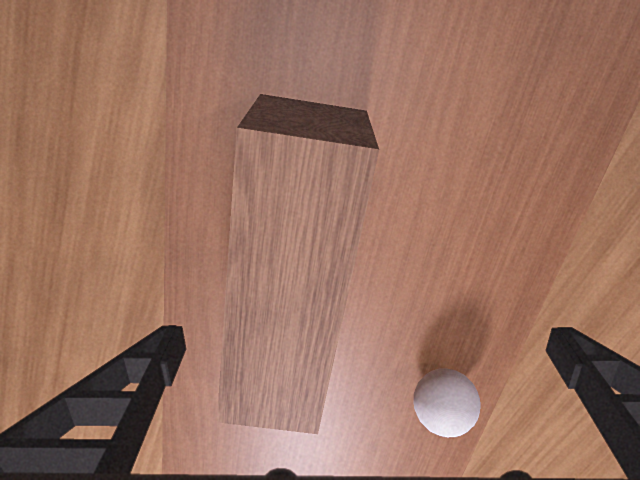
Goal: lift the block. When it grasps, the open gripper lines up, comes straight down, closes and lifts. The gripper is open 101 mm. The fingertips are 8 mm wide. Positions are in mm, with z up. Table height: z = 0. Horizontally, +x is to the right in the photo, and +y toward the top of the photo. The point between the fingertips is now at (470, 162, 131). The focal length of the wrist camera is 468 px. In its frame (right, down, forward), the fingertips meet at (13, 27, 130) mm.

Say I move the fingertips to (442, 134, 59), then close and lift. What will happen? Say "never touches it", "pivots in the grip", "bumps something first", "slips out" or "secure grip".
secure grip

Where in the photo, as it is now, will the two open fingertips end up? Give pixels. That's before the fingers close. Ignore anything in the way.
(174, 282) and (402, 282)

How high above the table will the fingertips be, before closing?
59 mm

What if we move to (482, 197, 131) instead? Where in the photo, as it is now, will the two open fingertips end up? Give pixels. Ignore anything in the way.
(214, 227) and (629, 227)
